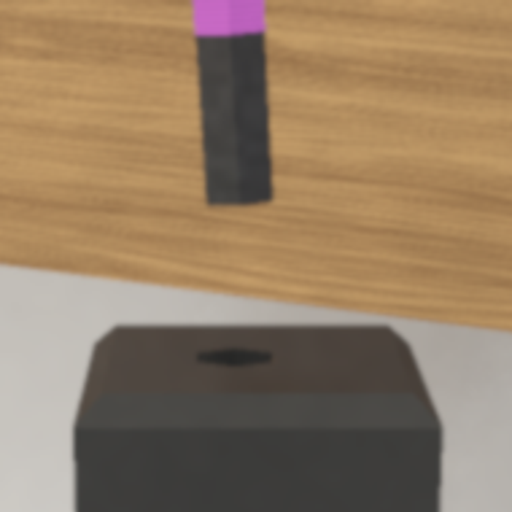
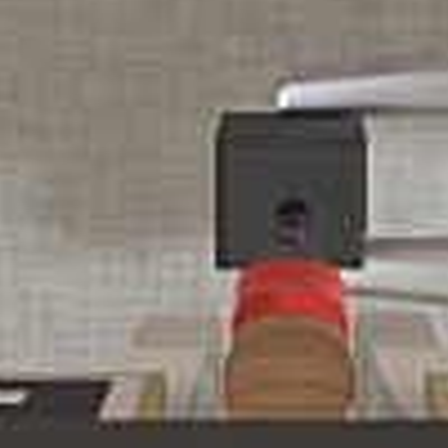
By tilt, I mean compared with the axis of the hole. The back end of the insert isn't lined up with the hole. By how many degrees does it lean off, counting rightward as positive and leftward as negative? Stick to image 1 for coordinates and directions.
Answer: -3.6°

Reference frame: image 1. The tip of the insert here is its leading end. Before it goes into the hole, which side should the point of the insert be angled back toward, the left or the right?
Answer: It should be angled back toward the left.
